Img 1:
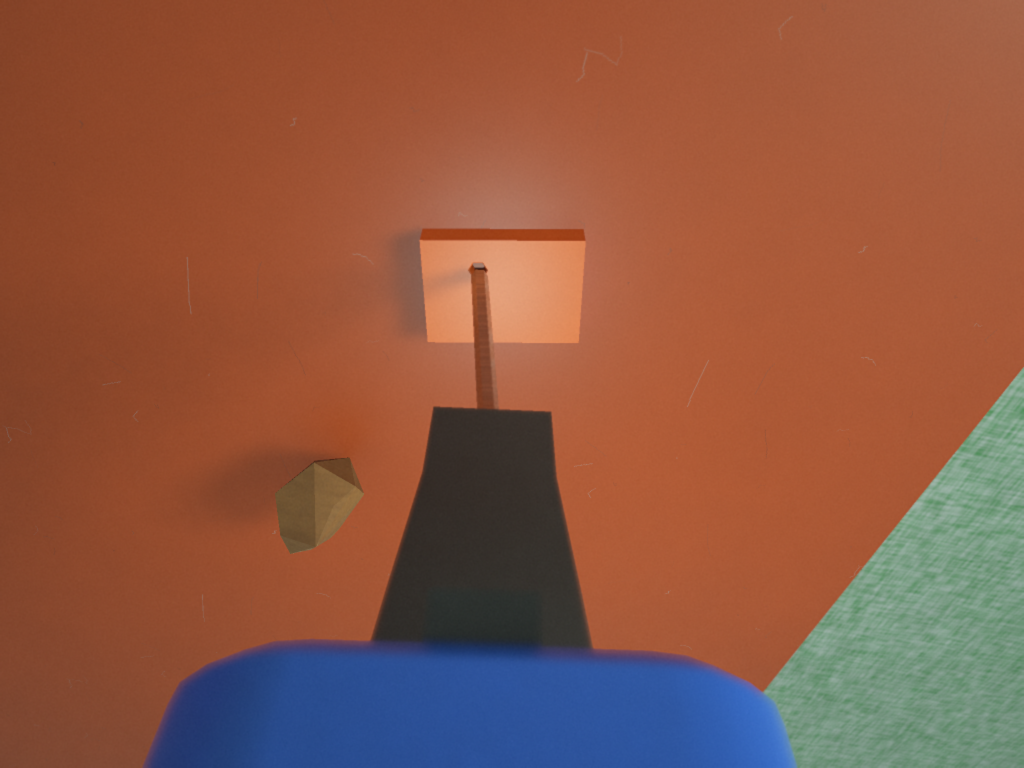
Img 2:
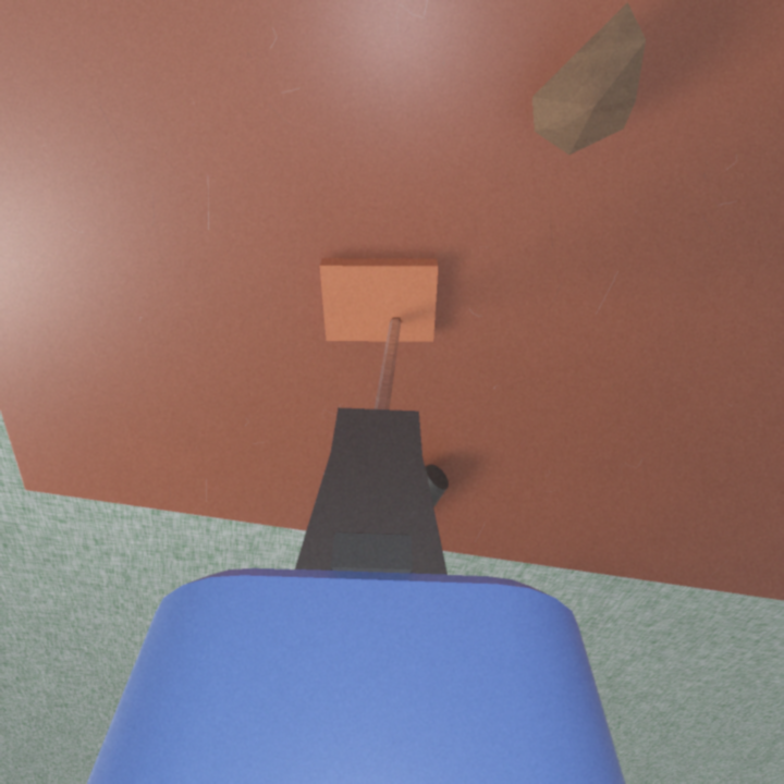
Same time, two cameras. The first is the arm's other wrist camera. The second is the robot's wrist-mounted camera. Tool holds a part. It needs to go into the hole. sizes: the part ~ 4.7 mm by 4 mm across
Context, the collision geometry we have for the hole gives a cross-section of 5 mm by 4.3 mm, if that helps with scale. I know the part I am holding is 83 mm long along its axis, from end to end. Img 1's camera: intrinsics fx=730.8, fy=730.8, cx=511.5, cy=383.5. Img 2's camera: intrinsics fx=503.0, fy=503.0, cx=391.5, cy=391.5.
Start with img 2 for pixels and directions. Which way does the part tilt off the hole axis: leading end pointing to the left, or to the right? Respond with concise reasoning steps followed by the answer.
Leading end at [395, 323]
50 mm back along its center line: [383, 397]
If it were straight, that would be at [395, 400]
The difference has a component of 11.5 px to the left
At about 3.12 px/mm, that's 11.5 / 3.12 = 3.7 mm
Its tail end leans asin(3.7 / 50) = 4° that way, so its leading end points to the right
So: Right
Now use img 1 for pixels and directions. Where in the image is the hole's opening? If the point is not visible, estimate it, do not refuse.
[478, 270]
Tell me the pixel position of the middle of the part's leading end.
[479, 275]
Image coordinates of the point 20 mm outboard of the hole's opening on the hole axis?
[474, 308]
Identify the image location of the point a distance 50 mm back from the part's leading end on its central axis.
[486, 389]
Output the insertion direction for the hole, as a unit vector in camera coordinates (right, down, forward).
[0.01, -0.60, 0.80]
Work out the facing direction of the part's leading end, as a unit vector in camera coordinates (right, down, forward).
[-0.07, -0.61, 0.79]
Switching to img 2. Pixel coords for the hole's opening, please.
[396, 322]
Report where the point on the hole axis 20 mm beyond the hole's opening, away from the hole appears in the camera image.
[396, 348]
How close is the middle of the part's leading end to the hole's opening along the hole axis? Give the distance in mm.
2.0 mm
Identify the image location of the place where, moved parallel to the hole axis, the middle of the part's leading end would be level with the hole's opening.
[395, 320]
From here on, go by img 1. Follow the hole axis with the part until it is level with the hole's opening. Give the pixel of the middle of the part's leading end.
[479, 272]
